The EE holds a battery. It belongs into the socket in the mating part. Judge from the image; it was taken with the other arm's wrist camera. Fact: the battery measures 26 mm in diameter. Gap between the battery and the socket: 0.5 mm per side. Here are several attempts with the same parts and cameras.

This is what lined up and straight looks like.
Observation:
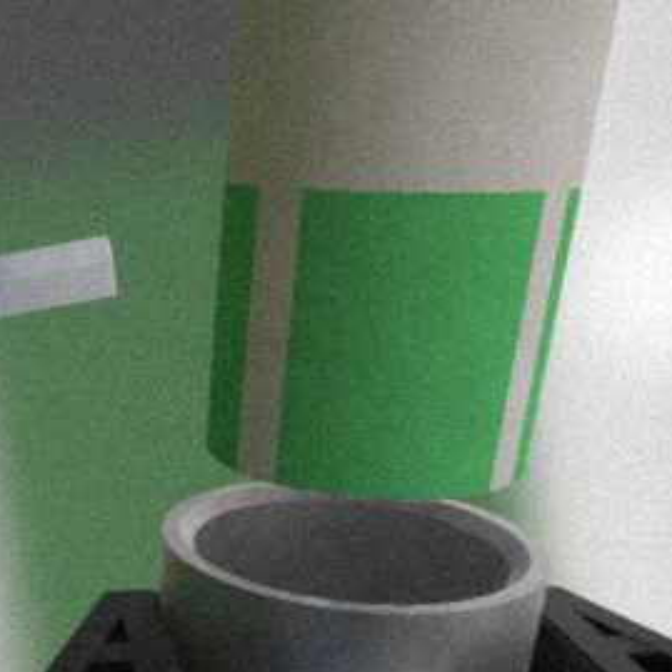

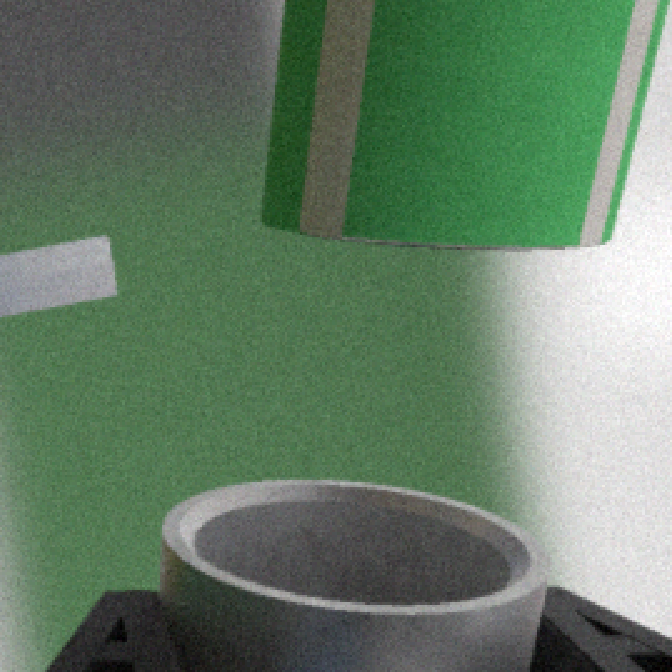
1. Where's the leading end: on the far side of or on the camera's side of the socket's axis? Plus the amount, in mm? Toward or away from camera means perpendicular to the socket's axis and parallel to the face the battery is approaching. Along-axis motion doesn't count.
Far side, 1.6 mm
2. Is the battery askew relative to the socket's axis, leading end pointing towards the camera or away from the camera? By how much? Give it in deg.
0 degrees
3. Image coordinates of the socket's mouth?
[348, 535]
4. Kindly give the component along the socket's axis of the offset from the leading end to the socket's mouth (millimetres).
25.4 mm

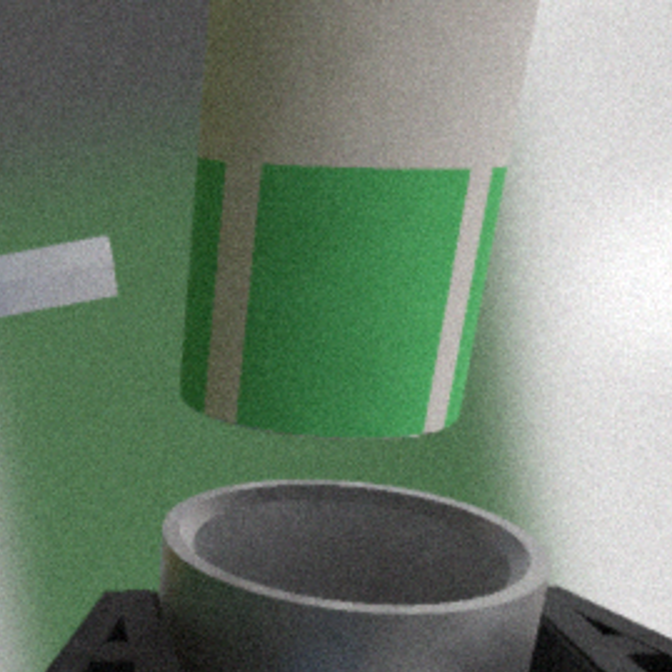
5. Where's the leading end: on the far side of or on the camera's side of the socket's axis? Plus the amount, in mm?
Far side, 12.2 mm
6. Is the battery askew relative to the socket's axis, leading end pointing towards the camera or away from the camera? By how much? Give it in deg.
Away, 1 degree
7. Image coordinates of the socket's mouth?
[348, 535]
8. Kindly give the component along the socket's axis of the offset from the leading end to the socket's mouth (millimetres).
8.7 mm
